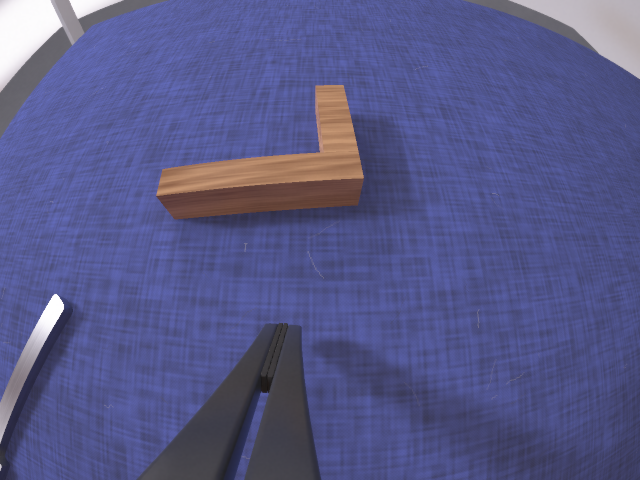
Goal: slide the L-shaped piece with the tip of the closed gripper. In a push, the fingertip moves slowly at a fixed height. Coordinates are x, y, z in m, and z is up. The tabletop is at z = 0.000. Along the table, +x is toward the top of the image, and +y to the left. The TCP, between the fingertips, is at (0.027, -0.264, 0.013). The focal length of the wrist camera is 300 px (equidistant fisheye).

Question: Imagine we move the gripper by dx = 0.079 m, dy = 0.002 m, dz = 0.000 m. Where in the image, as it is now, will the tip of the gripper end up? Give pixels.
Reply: (288, 167)

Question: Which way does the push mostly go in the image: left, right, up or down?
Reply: up

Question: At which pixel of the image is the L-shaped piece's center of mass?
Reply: (287, 163)

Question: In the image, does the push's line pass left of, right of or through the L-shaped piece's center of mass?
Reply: Through it

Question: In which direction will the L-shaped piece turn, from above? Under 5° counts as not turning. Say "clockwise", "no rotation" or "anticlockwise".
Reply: no rotation
